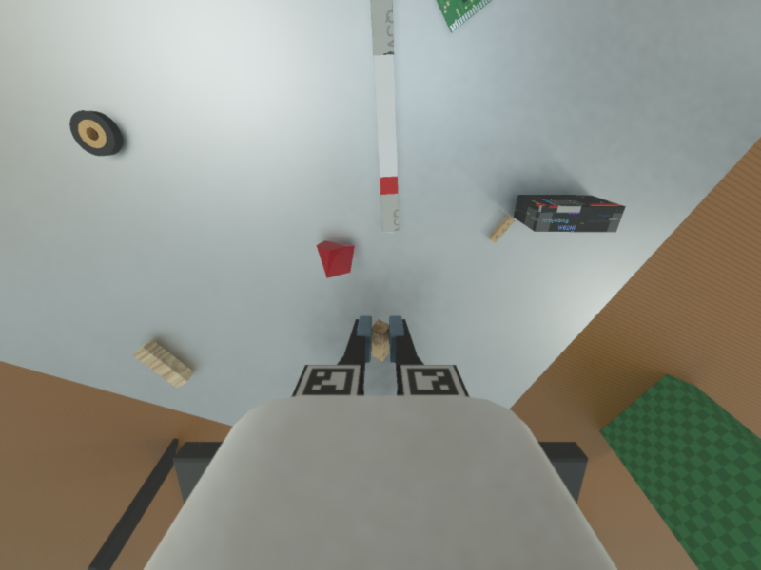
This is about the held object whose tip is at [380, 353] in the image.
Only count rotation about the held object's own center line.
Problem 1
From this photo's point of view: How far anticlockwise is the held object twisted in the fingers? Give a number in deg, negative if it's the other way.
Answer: -31
